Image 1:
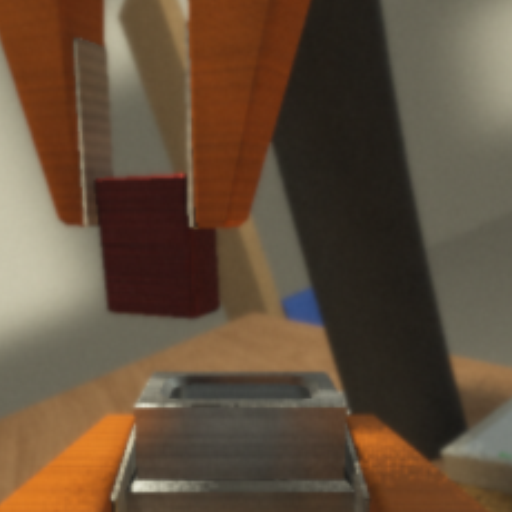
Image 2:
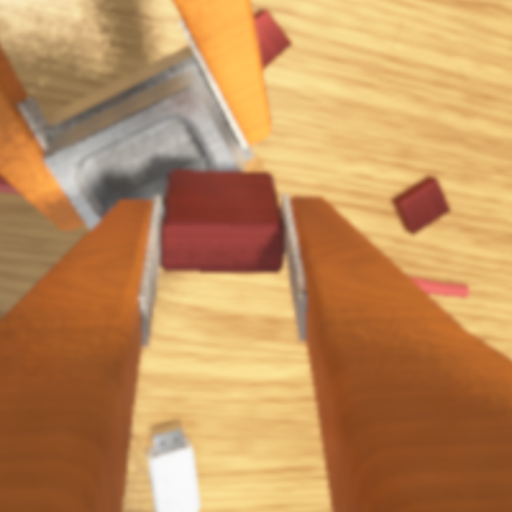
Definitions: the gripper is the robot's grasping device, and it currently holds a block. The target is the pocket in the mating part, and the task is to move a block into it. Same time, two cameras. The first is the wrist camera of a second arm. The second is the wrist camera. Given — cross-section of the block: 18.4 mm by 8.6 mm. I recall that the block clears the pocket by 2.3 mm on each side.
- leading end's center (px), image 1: (163, 311)
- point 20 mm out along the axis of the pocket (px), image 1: (240, 262)

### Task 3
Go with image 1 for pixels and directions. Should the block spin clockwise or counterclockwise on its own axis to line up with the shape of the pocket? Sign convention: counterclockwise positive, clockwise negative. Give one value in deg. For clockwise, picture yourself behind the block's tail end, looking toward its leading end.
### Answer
+30

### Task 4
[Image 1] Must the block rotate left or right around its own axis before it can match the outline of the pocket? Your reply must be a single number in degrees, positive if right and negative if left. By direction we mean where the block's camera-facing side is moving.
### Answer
+30
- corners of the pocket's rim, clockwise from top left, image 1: (174, 377), (306, 377), (315, 397), (165, 397)
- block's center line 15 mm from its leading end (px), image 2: (222, 229)

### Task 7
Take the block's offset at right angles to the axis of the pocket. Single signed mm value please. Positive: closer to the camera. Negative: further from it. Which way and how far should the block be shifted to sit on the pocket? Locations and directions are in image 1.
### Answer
6.1
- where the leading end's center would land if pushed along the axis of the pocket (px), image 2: (219, 165)
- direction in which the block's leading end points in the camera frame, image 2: [-0.06, -0.34, 0.94]
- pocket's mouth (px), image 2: (145, 171)
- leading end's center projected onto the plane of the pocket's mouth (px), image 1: (165, 378)
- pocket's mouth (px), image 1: (240, 386)
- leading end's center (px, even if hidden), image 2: (220, 192)

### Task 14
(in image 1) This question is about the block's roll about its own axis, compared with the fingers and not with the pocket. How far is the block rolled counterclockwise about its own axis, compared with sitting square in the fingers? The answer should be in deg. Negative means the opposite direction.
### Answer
-3
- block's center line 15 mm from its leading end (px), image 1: (156, 219)
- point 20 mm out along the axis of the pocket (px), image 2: (135, 222)

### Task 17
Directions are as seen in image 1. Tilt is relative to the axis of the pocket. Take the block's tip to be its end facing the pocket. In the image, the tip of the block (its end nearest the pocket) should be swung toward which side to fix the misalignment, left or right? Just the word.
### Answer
left

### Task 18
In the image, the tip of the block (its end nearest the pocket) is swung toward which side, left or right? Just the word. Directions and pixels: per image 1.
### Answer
right
